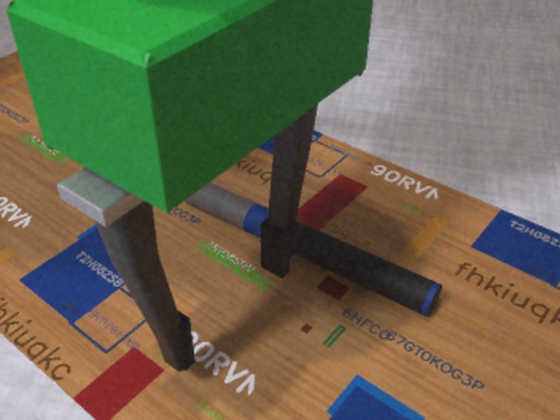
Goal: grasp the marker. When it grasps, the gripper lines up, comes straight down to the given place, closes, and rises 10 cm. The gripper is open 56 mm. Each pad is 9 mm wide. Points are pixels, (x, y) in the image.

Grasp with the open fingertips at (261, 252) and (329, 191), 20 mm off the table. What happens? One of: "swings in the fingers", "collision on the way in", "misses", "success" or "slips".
misses
